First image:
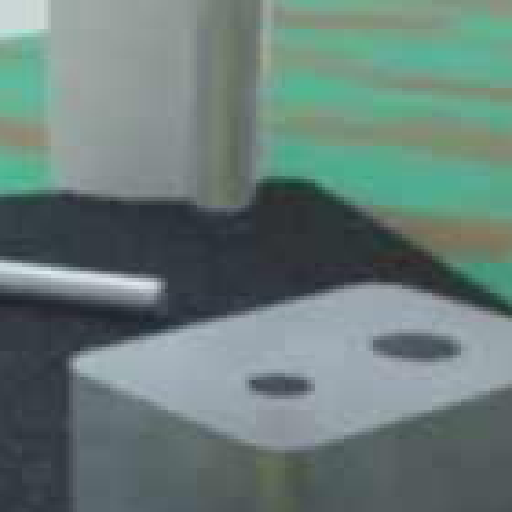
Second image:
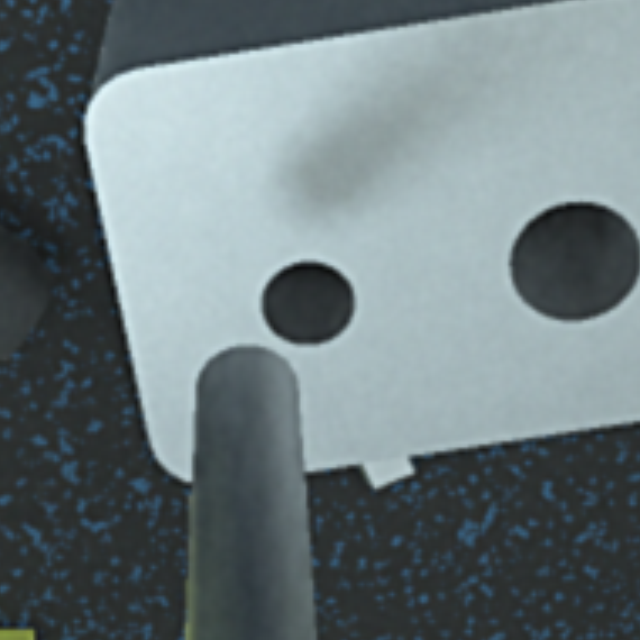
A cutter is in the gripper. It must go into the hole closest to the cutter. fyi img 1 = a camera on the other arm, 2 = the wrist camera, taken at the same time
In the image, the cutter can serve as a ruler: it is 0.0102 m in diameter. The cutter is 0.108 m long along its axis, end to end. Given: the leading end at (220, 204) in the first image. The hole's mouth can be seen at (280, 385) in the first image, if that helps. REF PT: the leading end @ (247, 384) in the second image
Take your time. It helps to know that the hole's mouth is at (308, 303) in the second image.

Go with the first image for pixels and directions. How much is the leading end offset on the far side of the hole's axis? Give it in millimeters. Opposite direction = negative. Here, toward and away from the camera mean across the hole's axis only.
2.5
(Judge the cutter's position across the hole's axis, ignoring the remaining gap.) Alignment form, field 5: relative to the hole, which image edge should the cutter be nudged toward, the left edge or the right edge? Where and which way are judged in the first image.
Right edge
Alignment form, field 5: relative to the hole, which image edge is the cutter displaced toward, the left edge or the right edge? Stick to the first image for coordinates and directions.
Left edge
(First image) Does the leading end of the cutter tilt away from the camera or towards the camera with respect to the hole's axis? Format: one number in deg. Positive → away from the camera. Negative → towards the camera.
0
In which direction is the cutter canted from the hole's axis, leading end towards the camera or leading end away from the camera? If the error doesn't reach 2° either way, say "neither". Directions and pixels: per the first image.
neither
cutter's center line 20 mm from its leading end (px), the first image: (225, 77)
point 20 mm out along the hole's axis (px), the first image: (285, 266)
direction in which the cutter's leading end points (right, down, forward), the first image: [0.02, 0.93, 0.37]
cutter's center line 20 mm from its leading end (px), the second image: (249, 514)
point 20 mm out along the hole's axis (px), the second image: (316, 401)
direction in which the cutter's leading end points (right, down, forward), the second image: [-0.02, -0.27, 0.96]
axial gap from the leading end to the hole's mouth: 29.1 mm
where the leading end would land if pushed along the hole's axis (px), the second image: (245, 243)
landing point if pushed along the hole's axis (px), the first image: (215, 378)
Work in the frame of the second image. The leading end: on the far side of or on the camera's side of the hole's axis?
camera's side
